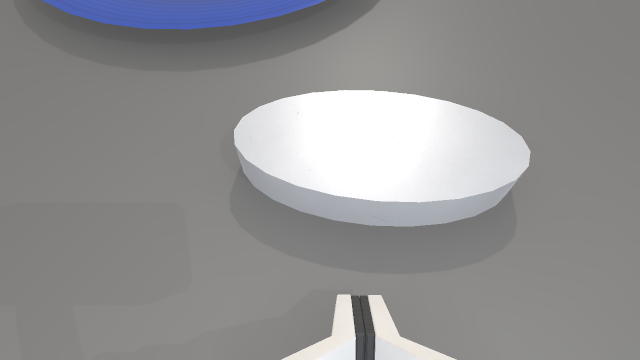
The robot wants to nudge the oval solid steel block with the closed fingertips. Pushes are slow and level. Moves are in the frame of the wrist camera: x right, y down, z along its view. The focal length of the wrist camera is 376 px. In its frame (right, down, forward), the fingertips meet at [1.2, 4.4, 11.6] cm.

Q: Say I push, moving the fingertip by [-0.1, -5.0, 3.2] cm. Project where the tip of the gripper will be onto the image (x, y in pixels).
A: [346, 165]

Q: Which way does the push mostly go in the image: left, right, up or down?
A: up

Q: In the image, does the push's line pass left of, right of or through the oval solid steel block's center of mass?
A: Left of it

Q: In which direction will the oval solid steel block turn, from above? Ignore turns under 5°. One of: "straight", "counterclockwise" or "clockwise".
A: clockwise
